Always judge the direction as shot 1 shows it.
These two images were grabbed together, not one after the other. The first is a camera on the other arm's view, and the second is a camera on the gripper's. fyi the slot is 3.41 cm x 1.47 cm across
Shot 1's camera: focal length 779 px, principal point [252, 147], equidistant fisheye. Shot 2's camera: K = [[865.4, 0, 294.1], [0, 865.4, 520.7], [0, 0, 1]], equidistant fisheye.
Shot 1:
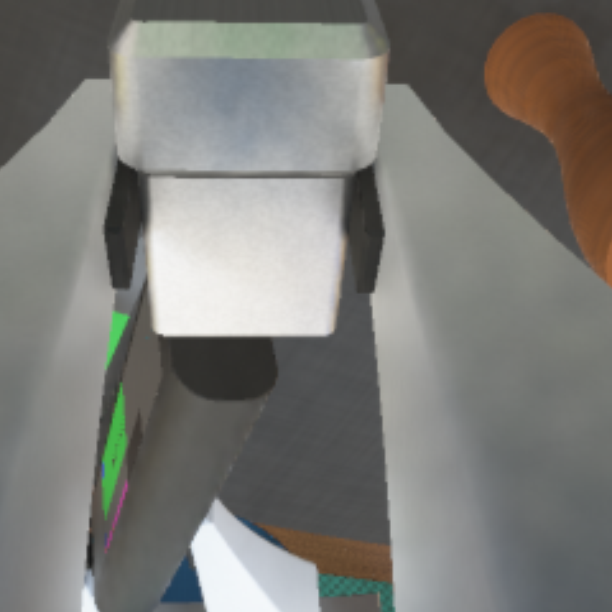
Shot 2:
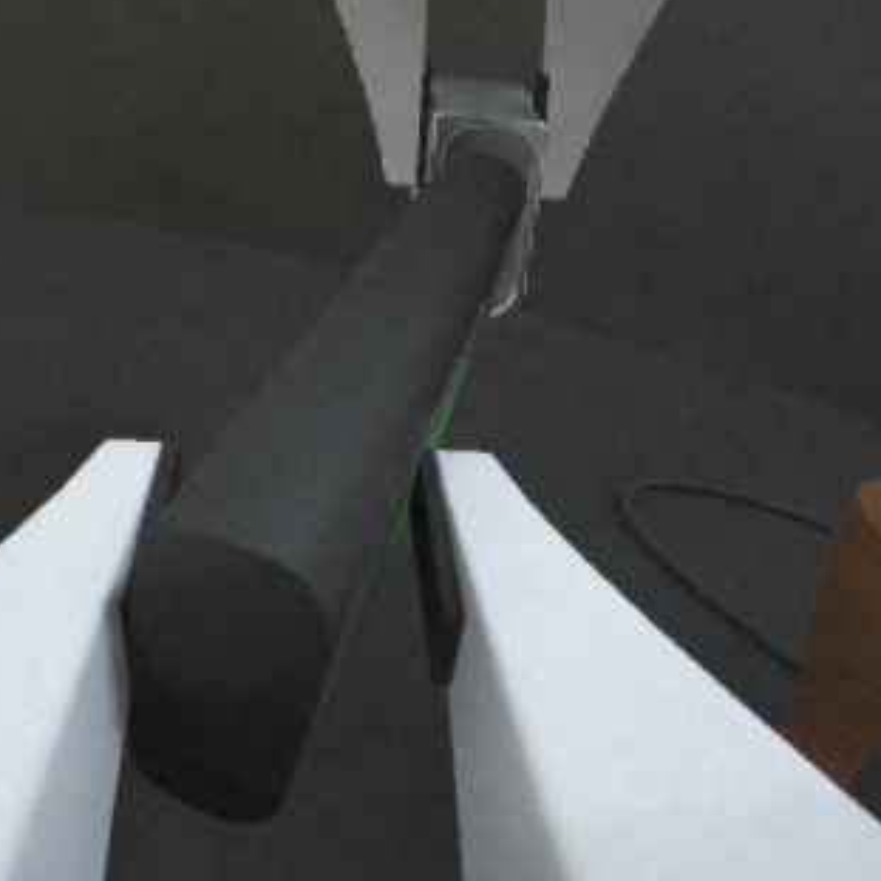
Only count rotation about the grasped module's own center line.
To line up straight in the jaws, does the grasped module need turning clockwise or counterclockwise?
Clockwise
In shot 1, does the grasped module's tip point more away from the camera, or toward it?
Toward
